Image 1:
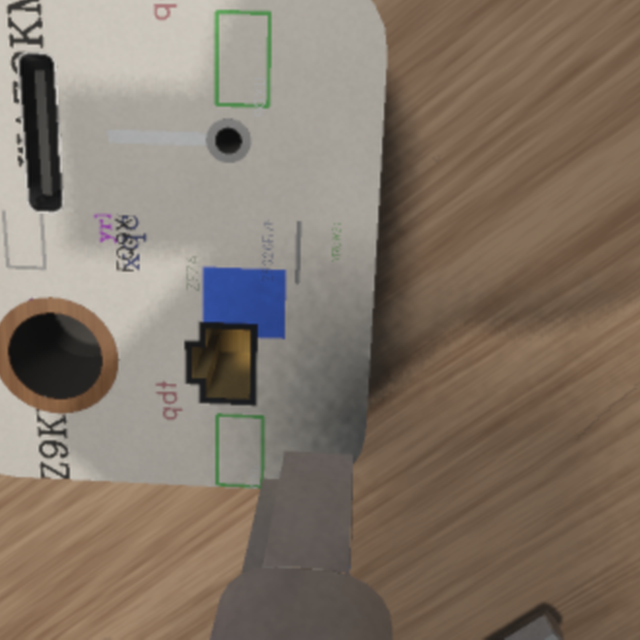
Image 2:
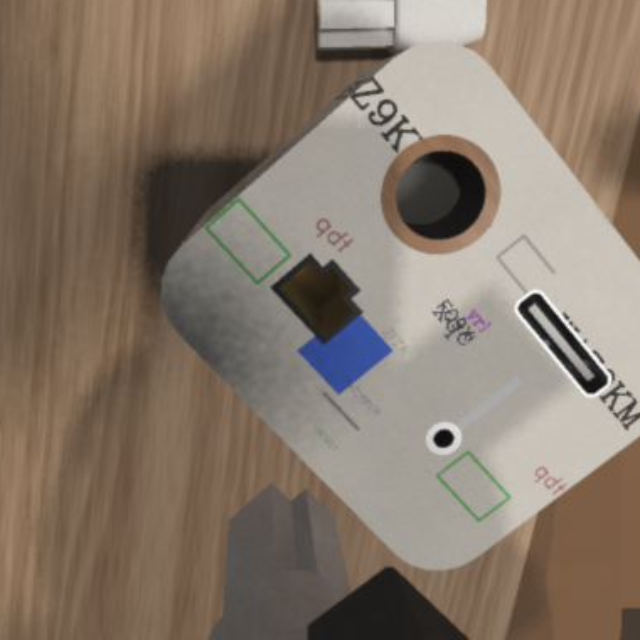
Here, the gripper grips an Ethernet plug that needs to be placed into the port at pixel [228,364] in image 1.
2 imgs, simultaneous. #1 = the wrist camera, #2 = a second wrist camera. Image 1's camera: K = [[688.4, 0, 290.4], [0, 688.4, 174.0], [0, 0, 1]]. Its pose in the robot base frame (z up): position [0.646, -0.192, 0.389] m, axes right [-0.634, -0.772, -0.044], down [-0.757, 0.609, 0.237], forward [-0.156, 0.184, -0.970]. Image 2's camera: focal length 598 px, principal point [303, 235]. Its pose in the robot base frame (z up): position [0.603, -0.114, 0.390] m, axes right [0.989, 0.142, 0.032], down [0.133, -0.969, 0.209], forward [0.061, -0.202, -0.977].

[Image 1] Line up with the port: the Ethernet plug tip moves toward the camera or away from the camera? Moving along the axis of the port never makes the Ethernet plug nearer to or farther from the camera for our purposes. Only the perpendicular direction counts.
Away

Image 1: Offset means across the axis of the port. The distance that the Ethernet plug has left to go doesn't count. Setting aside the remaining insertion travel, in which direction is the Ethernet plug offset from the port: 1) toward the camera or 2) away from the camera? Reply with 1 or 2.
1
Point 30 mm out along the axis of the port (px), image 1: [193, 495]
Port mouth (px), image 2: [317, 299]
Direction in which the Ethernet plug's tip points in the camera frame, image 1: [0.11, -0.24, 0.97]
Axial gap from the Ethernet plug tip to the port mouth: 39.2 mm
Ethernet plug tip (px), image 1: [318, 502]
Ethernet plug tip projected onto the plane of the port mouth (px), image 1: [319, 324]
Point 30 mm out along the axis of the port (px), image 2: [330, 375]
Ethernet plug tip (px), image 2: [284, 532]

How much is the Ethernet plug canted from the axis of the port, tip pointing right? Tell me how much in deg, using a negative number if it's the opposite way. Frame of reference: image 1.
4
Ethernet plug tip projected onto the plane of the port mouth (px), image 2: [284, 380]
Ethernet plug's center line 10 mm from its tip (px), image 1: [309, 584]
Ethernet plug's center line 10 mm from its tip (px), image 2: [290, 599]

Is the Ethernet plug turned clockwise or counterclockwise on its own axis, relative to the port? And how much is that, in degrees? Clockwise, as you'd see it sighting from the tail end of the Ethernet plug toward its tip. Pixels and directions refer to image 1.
Counterclockwise, 1°

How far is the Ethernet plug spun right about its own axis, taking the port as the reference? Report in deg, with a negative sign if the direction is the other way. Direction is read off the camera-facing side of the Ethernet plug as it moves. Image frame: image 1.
-1

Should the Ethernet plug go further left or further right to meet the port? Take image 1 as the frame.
left

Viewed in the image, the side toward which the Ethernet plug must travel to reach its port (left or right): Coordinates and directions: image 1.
Left
